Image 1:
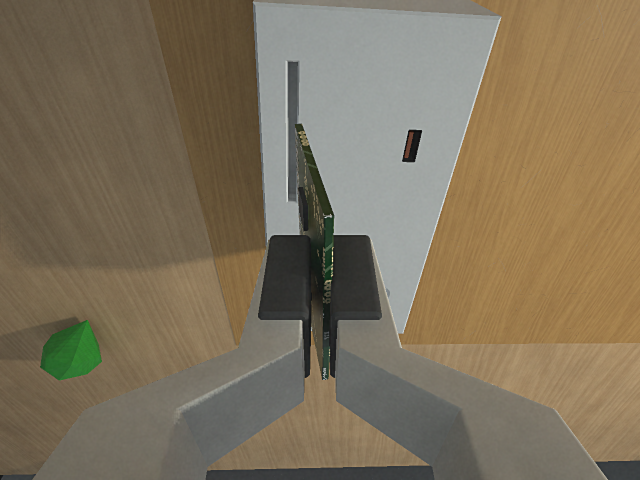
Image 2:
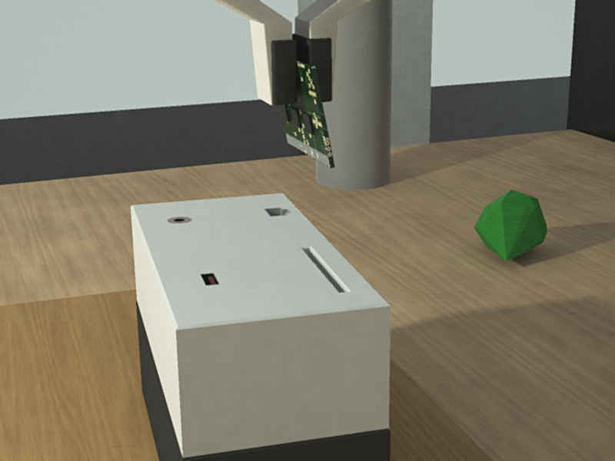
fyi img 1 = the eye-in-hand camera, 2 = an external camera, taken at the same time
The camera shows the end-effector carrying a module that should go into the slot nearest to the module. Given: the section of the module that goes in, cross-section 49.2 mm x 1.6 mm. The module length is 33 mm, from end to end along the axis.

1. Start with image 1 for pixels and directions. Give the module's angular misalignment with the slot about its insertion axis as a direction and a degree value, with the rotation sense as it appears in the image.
anticlockwise 2.9 deg
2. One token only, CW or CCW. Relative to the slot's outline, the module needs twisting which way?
CW
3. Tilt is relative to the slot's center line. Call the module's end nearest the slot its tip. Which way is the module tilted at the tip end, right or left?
Left
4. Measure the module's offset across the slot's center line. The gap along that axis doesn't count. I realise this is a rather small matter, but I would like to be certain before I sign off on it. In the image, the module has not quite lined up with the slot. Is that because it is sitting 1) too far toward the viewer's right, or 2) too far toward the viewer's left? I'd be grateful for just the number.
1
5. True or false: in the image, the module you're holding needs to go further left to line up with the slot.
True
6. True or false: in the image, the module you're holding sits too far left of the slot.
False
